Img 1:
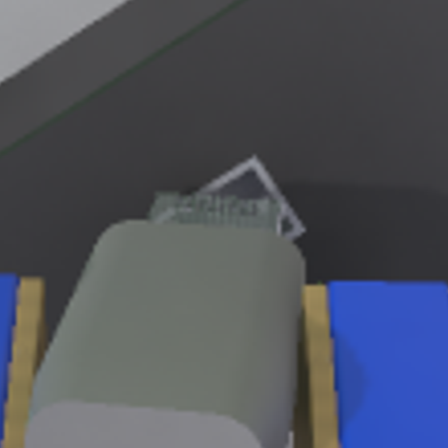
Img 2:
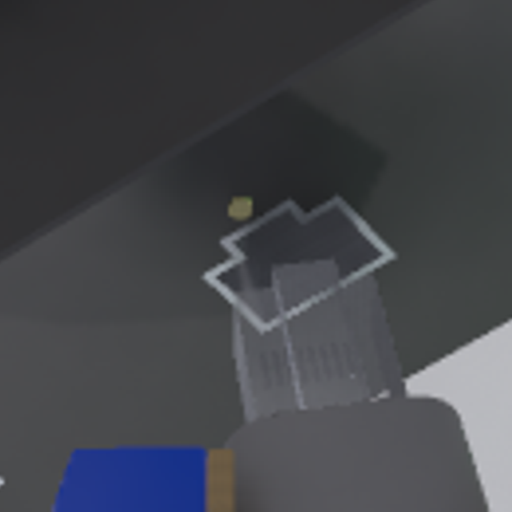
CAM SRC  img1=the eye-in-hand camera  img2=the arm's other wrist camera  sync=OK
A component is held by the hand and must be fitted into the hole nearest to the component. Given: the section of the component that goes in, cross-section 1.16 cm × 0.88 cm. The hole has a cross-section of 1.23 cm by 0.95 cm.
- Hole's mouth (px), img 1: (219, 230)
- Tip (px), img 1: (219, 229)
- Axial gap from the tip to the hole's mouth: 3 mm

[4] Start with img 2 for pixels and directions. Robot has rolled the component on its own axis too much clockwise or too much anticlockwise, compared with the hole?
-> clockwise

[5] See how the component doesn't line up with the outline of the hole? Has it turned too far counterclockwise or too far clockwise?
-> clockwise

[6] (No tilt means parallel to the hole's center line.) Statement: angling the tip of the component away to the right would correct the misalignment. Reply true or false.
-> true

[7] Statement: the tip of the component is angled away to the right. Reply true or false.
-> false
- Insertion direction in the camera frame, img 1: [0.09, -0.25, 0.96]
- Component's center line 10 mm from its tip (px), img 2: (326, 414)
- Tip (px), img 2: (303, 312)
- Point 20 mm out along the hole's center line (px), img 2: (328, 486)
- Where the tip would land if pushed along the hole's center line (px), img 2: (298, 277)

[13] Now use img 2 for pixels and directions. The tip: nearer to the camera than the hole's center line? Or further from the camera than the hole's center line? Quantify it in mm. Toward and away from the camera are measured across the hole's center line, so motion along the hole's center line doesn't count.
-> 1 mm further

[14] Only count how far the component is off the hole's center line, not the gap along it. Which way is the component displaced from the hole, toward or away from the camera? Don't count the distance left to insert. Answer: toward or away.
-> away
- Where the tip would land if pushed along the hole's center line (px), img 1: (220, 216)
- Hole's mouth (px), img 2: (299, 265)
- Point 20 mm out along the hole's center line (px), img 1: (209, 313)

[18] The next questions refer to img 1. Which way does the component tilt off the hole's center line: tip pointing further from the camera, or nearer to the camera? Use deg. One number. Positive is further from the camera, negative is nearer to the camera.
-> -3
